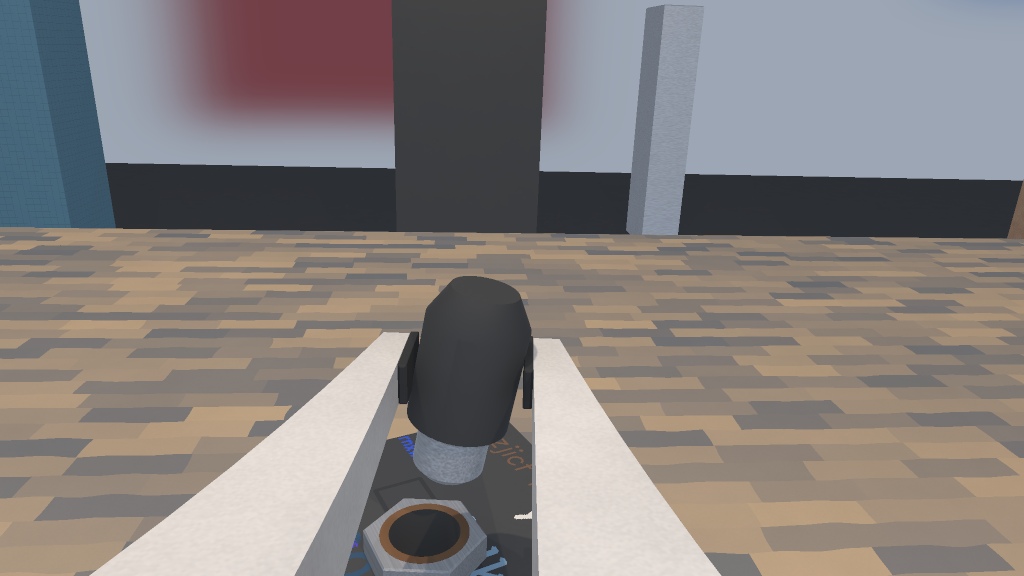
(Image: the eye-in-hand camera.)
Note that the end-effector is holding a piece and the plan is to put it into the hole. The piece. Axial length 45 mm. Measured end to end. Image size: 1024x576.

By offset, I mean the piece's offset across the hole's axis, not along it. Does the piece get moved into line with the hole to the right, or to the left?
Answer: left
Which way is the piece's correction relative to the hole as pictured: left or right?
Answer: Left
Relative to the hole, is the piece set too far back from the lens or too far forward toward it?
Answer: Too far back from the lens, 2 mm.
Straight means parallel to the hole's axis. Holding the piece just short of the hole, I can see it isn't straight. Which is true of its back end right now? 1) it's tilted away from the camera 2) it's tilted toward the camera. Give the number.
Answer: 2
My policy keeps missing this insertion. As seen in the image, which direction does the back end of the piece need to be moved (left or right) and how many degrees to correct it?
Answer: Left, 10 degrees
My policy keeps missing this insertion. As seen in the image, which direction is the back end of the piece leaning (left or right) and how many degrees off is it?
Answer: Right, 10 degrees
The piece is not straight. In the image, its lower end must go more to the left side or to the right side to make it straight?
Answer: right
